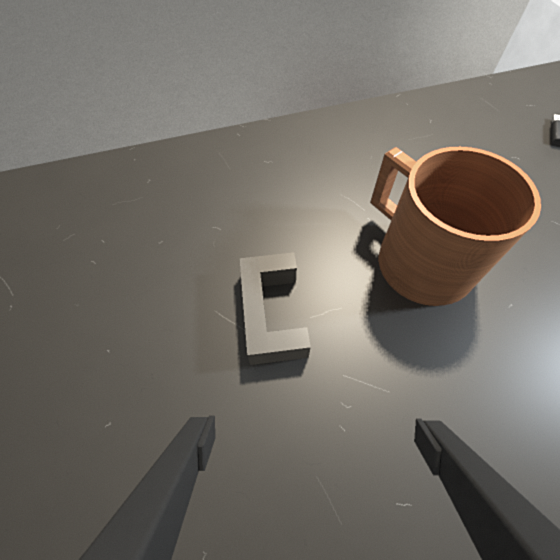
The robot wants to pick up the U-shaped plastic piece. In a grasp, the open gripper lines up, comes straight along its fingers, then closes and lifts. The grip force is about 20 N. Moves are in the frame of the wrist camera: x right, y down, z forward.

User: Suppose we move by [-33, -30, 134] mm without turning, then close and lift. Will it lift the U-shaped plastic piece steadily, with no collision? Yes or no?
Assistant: Yes

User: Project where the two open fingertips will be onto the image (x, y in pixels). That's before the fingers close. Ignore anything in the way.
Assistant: [203, 310] and [299, 311]

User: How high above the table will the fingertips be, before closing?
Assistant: 20 mm

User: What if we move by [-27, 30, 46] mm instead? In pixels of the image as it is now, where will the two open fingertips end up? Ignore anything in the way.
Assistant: [178, 448] and [323, 450]

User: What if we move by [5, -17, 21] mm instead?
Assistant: [236, 365] and [407, 367]

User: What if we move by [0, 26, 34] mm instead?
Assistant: [228, 453] and [386, 456]

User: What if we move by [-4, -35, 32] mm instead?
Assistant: [219, 318] and [377, 320]

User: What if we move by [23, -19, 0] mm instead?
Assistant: [278, 373] and [478, 375]

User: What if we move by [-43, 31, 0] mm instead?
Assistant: [94, 512] and [292, 516]

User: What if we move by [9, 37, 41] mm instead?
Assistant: [249, 469] and [399, 471]

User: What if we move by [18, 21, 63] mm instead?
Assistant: [269, 416] and [403, 418]
